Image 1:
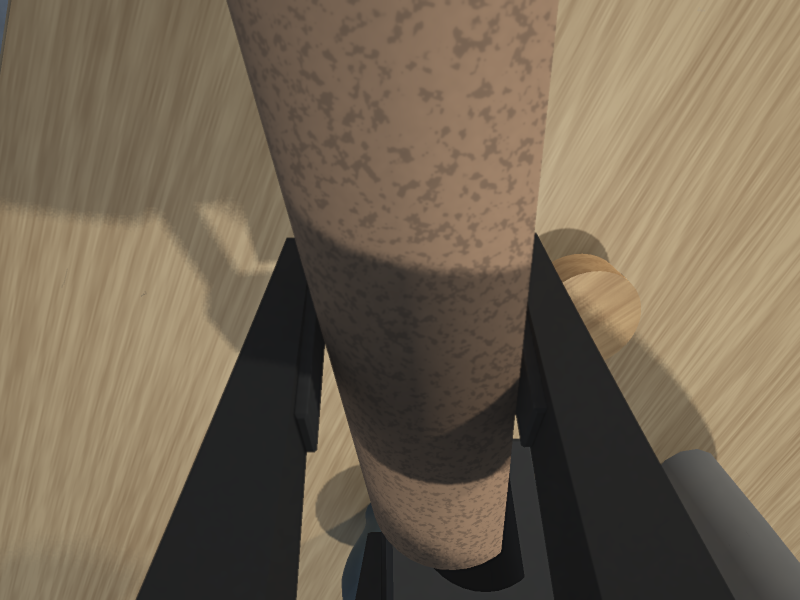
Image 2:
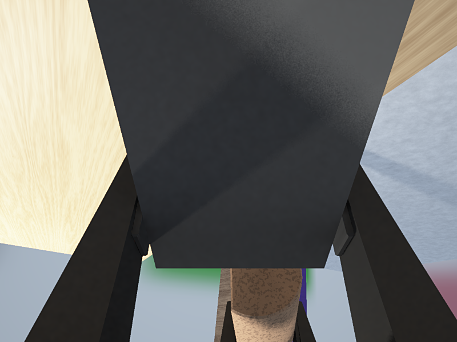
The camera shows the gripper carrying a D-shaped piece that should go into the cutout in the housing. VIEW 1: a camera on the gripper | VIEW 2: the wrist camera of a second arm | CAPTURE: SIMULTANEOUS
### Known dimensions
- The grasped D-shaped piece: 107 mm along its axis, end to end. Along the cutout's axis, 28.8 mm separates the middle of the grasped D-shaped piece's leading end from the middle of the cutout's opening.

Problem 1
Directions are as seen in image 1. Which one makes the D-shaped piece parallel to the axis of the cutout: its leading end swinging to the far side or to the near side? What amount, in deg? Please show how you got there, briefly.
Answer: Leading end at (448, 490)
50 mm back along its center line: (438, 322)
If it were straight, that would be at (471, 342)
The difference has a component of 12.5 px to the far side
At about 6.09 px/mm, that's 12.5 / 6.09 = 2.1 mm
Its tail end leans asin(2.1 / 50) = 2° that way, so its leading end points to the near side
=> Far side, 2°

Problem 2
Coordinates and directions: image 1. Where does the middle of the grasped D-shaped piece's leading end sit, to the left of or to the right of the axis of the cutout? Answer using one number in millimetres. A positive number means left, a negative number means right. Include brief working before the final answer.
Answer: Leading end at (448, 490), cutout at (479, 521)
Gap along the axis ≈ 28.8 mm
Pushed straight in, it lands at (441, 537)
Its miss has a component of 34.1 px left
Scale that way ≈ 4.29 px/mm
Offset = 34.1 / 4.29 = 7.9 mm
=> 7.9

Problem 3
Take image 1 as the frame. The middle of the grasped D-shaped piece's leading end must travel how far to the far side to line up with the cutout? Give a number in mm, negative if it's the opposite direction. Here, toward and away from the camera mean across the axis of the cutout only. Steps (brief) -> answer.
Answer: Image 1: leading end at (448, 490), cutout at (479, 521)
Image 2: leading end at (256, 271), cutout at (227, 205)
Let g be the gap along the axis, d the offset away from image 1's camera, and s the offset to the right in image 1
s ≈ -7.9 mm
In image 1 it looks 3.5 mm out along the axis: 0.34 g + 0.94 d + 0.07 s = 3.5
In image 2 it looks 22.2 mm out along the axis: 0.69 g - 0.69 d + 0.22 s = 22.2
Solving: g = 28.6 mm, d = -6.0 mm
=> 6.0

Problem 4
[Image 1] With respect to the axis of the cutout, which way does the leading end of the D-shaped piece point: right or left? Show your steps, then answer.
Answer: Leading end at (448, 490)
50 mm back along its center line: (438, 322)
If it were straight, that would be at (471, 342)
The difference has a component of 37.5 px left
At about 7.57 px/mm, that's 37.5 / 7.57 = 5.0 mm
Its tail end leans asin(5.0 / 50) = 6° that way, so its leading end points right
=> Right

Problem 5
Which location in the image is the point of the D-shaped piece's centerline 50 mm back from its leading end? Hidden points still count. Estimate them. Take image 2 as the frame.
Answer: (258, 327)

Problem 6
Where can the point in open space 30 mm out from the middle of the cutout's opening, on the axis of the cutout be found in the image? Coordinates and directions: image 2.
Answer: (227, 265)

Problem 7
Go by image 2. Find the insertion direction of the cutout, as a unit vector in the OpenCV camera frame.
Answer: [0.00, -0.76, -0.65]

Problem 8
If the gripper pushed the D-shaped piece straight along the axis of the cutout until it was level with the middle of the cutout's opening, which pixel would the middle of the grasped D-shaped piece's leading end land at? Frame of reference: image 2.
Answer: (261, 213)
